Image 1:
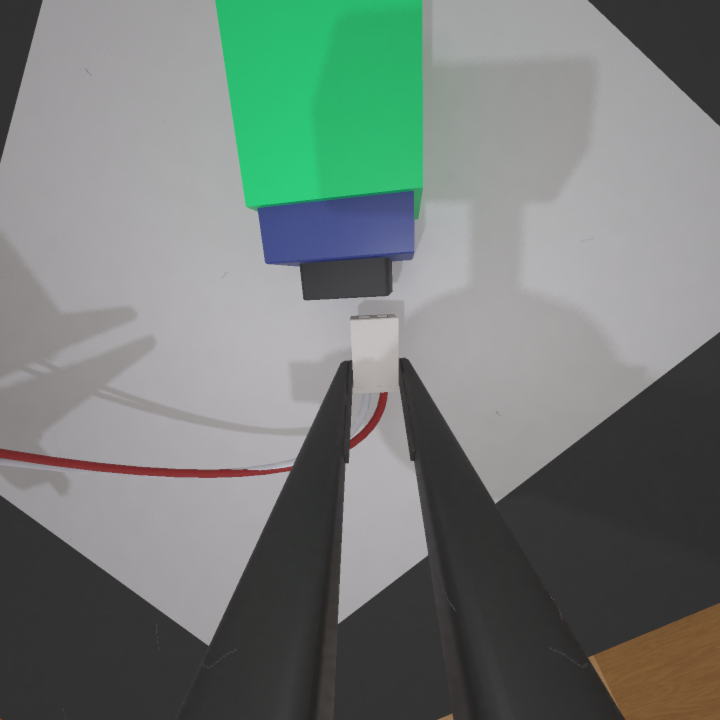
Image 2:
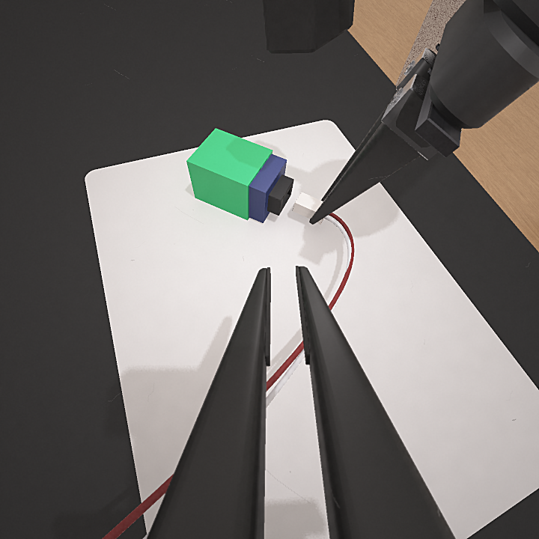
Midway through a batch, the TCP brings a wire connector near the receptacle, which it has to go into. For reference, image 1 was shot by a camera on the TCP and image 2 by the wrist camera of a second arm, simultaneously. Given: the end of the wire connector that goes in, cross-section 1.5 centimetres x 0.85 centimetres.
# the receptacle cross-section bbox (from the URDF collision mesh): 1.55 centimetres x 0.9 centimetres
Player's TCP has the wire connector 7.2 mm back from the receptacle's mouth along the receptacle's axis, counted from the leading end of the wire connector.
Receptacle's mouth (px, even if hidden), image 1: [350, 296]
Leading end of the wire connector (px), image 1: [373, 316]
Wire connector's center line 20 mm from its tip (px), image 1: [375, 374]
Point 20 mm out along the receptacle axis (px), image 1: [355, 360]
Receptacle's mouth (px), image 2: [286, 197]
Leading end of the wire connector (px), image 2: [296, 201]
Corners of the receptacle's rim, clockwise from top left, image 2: [291, 186], [289, 194], [281, 208], [282, 200]
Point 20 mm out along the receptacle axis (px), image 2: [310, 207]
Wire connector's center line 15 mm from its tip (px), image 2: [314, 209]
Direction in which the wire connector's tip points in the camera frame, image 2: [-0.89, -0.43, 0.14]
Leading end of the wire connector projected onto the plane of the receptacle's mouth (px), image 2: [288, 198]
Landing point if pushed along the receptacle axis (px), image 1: [372, 294]
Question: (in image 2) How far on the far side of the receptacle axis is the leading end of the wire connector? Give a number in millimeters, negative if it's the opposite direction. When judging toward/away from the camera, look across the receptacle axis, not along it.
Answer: 8.3
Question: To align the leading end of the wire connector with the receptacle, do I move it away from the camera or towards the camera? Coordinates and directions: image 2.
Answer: Towards
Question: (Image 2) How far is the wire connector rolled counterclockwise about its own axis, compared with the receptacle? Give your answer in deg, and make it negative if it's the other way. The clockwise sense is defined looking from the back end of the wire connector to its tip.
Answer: -11
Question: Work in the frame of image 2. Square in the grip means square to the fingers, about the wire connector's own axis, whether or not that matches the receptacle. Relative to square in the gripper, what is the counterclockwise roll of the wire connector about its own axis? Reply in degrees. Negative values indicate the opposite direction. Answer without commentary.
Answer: -3
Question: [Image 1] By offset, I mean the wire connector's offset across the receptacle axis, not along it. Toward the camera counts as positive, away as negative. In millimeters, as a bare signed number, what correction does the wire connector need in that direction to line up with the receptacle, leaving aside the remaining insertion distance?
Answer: 5.1
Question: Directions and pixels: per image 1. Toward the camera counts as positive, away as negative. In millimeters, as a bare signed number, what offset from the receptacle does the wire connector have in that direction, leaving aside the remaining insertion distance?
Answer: -5.1
